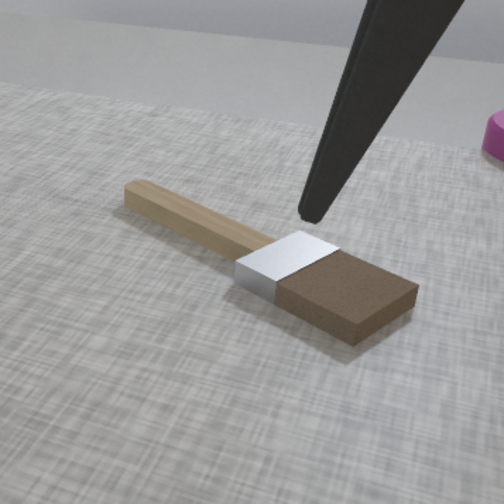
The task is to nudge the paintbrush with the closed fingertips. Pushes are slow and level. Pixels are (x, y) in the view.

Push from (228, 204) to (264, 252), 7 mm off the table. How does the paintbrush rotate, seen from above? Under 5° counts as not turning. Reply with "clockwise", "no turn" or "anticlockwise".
anticlockwise
